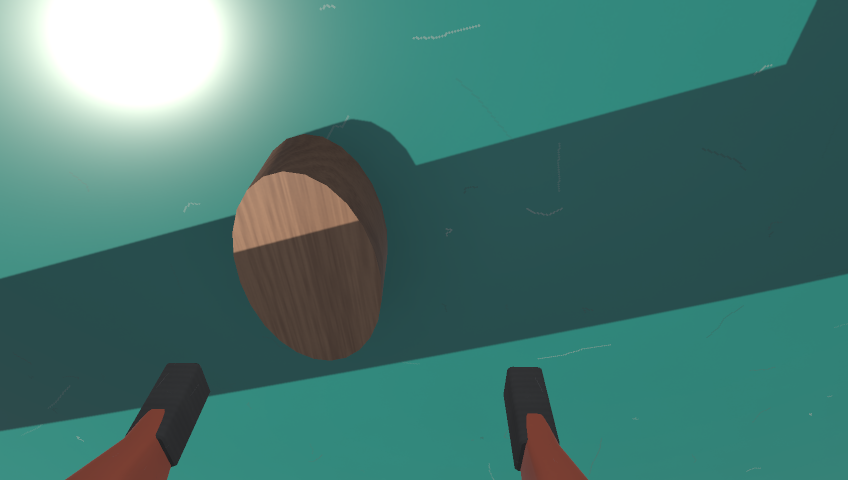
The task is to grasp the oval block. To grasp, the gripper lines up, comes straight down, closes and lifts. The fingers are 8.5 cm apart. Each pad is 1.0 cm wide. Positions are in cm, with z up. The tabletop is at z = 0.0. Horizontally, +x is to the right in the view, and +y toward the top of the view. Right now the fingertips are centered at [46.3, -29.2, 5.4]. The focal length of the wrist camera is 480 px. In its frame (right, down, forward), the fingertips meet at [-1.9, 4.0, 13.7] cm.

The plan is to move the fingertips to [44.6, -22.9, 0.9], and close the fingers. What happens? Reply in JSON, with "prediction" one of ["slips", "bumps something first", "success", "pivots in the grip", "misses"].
{"prediction": "misses"}
